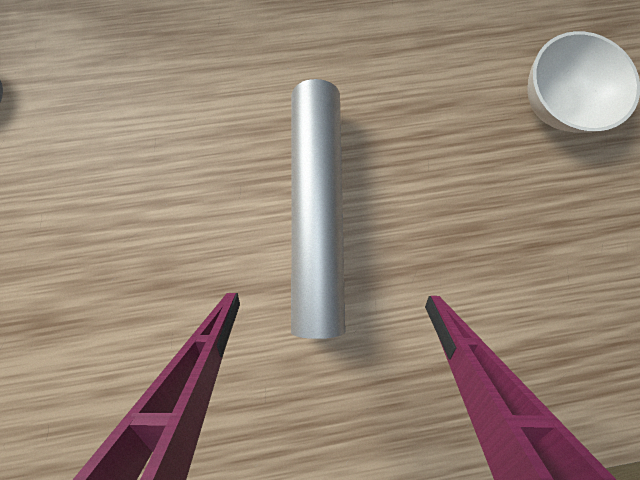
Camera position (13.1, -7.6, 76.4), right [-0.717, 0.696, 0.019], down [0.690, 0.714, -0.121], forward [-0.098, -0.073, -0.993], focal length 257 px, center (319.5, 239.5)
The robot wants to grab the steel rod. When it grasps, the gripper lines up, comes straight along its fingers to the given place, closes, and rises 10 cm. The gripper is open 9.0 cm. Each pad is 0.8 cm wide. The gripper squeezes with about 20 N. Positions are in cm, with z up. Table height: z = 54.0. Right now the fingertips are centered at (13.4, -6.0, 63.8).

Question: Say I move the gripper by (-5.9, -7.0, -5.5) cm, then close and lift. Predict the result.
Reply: It slips out as the fingers close.

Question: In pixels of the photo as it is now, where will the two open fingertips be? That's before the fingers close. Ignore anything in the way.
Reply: (256, 163) and (379, 166)

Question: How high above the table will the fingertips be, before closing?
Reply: 4.3 cm
